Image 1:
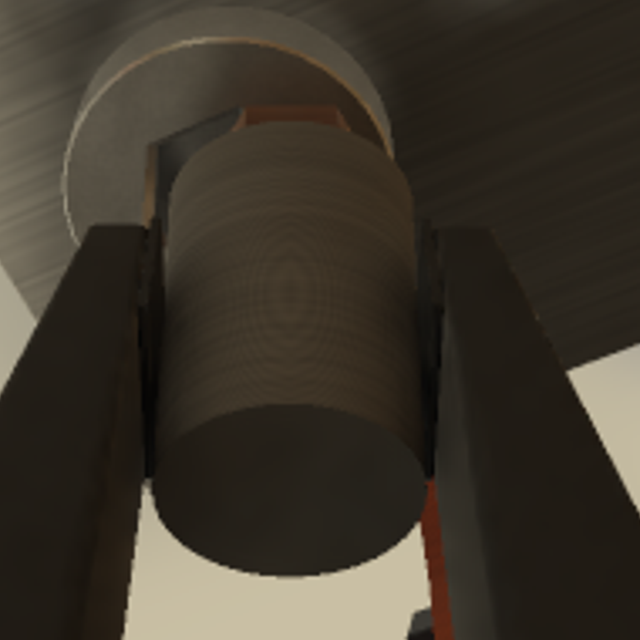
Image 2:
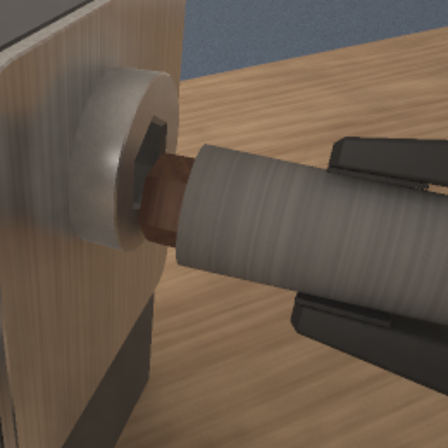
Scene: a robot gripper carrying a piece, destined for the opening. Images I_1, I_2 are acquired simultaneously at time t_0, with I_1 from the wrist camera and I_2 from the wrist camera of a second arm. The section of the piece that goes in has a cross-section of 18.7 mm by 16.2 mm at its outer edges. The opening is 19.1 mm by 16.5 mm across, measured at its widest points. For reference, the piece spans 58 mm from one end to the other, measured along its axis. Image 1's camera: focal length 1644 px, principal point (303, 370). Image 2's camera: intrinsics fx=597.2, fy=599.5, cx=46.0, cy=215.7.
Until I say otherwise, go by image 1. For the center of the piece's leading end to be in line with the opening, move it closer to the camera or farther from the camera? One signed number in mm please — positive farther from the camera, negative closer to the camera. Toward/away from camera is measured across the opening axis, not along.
+3.5
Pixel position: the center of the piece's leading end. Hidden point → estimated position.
(291, 173)
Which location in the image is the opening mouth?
(230, 197)
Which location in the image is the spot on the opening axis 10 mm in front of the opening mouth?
(226, 240)
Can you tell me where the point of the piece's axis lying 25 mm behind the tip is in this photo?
(290, 287)
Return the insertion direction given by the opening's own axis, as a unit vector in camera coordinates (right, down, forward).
[0.00, -0.53, 0.85]
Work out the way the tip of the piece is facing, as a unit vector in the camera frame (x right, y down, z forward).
[0.00, -0.53, 0.85]
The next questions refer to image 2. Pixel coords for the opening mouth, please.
(150, 164)
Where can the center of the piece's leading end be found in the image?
(153, 196)
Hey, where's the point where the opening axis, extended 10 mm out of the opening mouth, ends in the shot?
(199, 174)
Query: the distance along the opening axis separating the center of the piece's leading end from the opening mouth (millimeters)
0.8
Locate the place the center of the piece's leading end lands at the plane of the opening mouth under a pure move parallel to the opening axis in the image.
(149, 195)
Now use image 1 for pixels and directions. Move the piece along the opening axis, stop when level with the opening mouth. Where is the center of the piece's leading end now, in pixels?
(291, 170)
